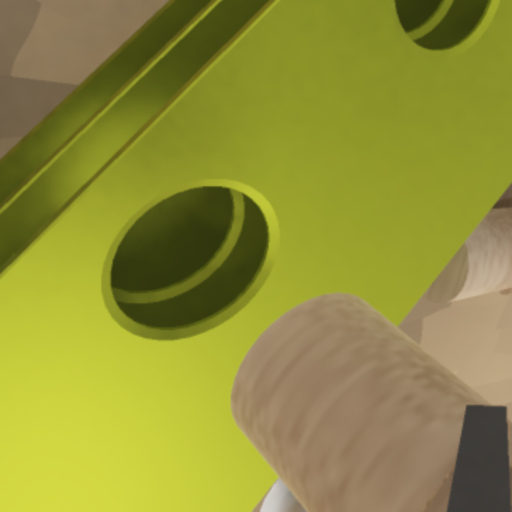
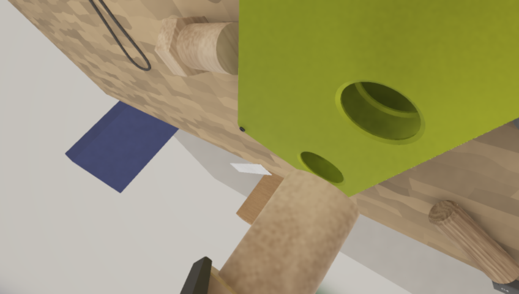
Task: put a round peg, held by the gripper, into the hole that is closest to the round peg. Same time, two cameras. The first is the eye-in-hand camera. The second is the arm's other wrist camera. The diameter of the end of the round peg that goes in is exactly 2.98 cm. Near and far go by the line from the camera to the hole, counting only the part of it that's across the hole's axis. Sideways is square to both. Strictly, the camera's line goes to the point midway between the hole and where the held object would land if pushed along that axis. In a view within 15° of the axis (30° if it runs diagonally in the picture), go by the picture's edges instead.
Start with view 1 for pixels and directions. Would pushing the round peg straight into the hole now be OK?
Yes. It's lined up and straight, so guide it straight in.
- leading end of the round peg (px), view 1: [310, 366]
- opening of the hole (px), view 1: [198, 261]
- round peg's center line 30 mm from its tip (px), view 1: [416, 472]
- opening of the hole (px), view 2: [376, 114]
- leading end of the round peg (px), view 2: [322, 194]
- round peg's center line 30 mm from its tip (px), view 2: [277, 265]
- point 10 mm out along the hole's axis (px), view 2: [365, 132]
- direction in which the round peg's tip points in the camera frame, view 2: [0.58, -0.75, 0.32]
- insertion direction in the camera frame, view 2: [0.58, -0.75, 0.31]
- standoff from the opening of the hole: 41.9 mm
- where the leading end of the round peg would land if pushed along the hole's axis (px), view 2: [374, 113]
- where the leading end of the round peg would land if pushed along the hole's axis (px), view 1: [202, 262]
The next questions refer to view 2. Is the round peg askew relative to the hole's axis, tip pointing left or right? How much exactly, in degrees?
left, 0.3°
